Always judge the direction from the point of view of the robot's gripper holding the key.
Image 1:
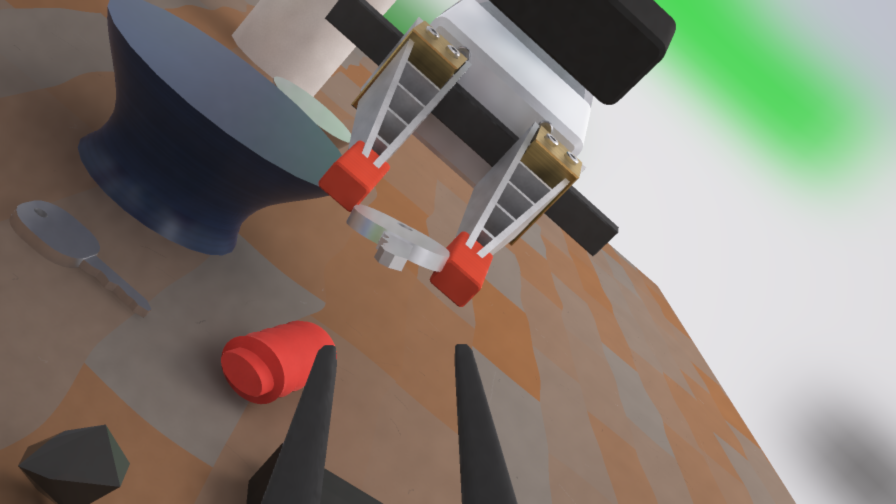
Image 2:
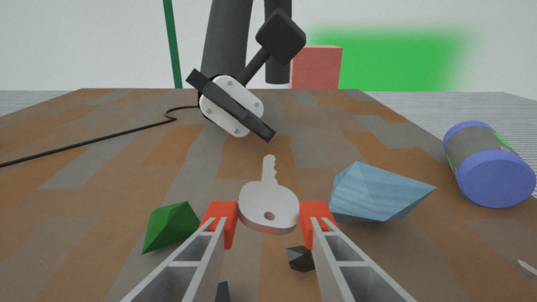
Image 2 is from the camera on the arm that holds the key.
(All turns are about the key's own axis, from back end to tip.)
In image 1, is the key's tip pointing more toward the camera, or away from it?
toward
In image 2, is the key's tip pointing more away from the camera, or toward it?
away
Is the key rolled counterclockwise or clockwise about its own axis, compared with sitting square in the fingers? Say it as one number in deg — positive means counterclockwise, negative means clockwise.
-13.6
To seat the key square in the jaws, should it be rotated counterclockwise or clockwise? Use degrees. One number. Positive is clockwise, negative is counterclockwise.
-13.6
